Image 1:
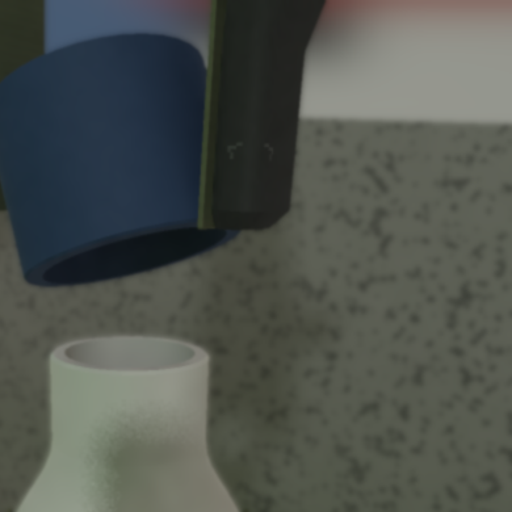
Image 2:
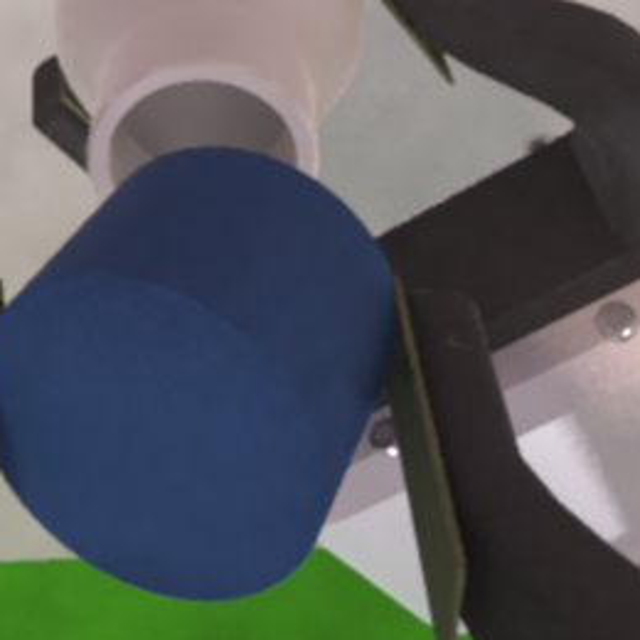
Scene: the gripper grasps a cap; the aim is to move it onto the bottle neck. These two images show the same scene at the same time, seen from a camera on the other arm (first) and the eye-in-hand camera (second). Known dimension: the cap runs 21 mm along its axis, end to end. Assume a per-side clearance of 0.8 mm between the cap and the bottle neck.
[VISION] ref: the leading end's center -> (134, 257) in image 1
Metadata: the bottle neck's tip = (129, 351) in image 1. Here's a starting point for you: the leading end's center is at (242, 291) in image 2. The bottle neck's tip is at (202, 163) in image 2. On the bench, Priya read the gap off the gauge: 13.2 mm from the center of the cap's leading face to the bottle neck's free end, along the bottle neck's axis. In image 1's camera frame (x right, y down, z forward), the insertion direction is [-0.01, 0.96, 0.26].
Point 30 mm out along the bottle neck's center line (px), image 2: (193, 394)
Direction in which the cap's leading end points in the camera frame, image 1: [0.23, 0.97, -0.01]

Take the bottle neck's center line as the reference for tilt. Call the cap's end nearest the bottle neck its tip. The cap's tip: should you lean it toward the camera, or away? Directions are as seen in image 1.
away

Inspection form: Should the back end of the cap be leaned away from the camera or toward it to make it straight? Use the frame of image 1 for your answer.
The back end should be leaned 16° toward the camera.
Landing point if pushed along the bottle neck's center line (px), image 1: (133, 361)

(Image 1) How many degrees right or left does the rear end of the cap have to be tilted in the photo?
14° right.
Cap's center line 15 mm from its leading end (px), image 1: (106, 139)
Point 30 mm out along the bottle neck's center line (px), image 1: (131, 116)
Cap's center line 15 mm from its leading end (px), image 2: (172, 397)

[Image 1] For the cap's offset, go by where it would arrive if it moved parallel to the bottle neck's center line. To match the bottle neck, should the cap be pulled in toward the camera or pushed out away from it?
Pushed out

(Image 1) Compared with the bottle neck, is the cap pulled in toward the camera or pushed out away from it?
Pulled in
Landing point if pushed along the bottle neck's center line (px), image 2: (241, 201)

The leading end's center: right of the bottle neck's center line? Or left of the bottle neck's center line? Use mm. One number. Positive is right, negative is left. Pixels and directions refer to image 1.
0

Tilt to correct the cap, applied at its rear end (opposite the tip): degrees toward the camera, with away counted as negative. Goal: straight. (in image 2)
-5°

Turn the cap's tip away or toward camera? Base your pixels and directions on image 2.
toward
